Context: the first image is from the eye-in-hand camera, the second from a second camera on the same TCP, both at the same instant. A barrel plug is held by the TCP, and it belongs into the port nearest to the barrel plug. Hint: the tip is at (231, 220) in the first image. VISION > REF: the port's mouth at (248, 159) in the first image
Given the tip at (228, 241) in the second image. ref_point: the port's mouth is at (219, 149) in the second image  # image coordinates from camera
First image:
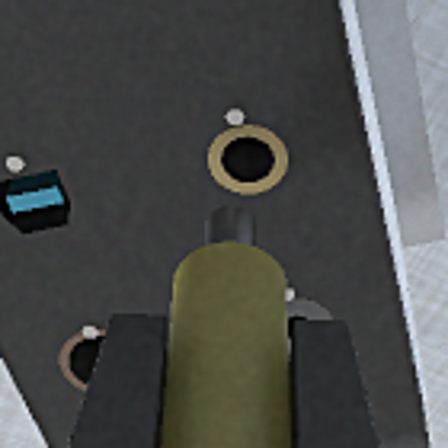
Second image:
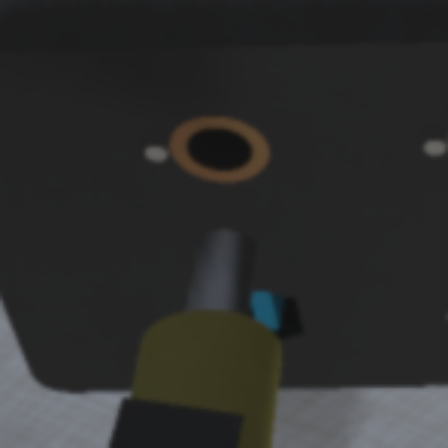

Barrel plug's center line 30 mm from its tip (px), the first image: (226, 421)
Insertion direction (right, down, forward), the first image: [-0.03, -0.64, 0.77]
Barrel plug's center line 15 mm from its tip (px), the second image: (205, 394)
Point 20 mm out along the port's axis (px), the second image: (173, 338)
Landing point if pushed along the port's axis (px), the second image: (245, 165)
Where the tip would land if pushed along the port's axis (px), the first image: (233, 178)
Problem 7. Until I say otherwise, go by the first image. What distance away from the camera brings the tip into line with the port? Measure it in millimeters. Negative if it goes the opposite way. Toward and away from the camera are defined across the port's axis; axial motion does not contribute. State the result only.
-2.6
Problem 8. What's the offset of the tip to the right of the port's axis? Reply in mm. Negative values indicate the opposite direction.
-1.7
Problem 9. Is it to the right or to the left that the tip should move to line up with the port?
Right
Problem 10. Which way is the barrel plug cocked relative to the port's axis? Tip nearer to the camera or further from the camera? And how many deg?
Nearer, 3.4°
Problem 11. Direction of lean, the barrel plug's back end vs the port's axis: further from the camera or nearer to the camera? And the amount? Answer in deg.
Further, 3.4°
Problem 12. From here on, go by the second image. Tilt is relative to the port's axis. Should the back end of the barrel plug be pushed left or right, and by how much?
Left, 3.4°
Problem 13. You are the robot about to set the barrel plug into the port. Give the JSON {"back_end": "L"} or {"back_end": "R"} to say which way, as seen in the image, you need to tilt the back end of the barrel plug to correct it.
{"back_end": "L"}
